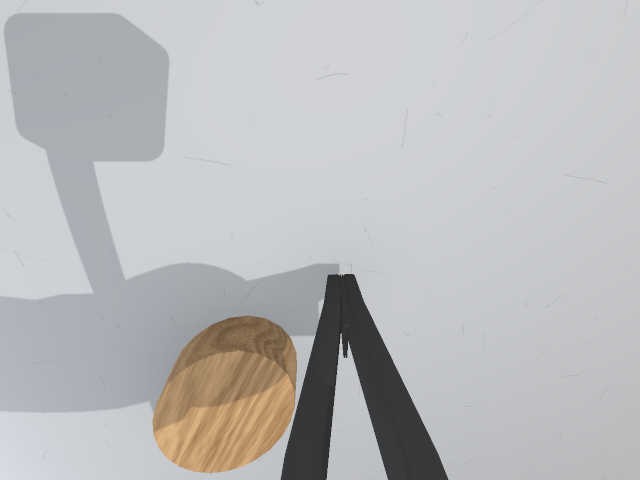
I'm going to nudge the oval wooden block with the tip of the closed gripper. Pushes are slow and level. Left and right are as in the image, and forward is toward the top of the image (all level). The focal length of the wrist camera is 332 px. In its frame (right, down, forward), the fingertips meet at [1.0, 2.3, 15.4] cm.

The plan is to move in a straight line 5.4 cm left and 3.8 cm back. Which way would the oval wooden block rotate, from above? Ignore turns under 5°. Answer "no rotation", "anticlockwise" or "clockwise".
anticlockwise

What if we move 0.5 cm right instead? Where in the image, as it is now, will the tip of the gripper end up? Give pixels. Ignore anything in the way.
[351, 290]
